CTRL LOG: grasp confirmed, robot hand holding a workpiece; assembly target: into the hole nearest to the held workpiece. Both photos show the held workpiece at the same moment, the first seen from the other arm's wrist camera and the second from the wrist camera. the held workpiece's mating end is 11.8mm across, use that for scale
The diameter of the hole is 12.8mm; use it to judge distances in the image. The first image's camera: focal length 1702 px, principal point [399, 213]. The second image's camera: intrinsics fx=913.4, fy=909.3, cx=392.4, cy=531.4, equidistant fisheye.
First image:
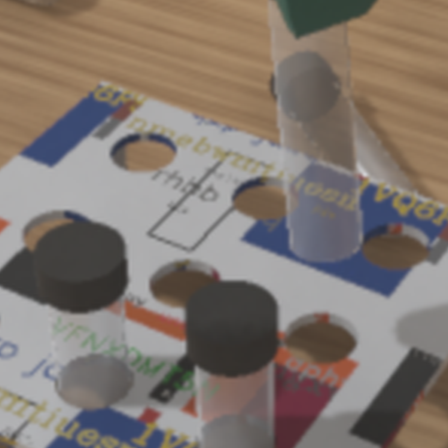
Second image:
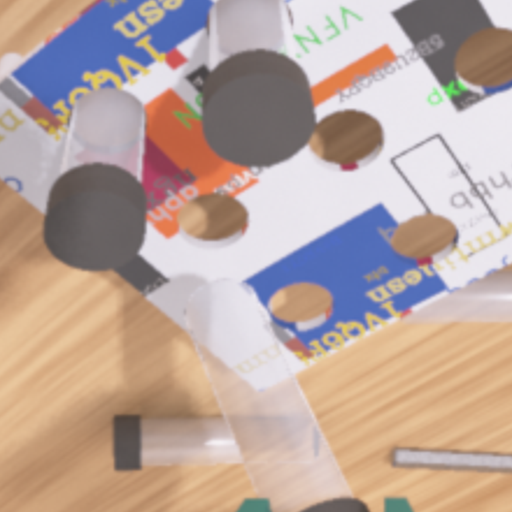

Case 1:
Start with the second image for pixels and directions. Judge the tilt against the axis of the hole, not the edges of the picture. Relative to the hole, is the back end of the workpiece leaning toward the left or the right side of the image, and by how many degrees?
Toward the right side, 15.0 degrees

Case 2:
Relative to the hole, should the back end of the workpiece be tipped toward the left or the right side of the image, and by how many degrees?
Toward the left side, 15.0 degrees

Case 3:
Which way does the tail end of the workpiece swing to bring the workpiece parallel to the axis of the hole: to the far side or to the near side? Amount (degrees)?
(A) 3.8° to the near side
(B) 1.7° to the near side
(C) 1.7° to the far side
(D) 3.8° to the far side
B

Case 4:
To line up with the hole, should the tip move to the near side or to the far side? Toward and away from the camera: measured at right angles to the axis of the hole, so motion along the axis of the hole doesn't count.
Near side
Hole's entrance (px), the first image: [321, 338]
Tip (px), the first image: [326, 247]
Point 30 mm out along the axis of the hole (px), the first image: [322, 202]
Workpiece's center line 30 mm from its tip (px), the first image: [312, 75]
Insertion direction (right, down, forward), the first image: [-0.04, 0.76, 0.64]
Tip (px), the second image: [217, 303]
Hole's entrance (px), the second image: [212, 221]
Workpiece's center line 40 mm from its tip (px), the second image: [307, 502]
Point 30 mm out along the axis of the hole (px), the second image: [218, 343]
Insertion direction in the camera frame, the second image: [-0.16, -0.84, 0.51]
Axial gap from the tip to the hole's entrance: 20.0 mm
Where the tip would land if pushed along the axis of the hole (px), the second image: [214, 225]
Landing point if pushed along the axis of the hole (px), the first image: [325, 335]
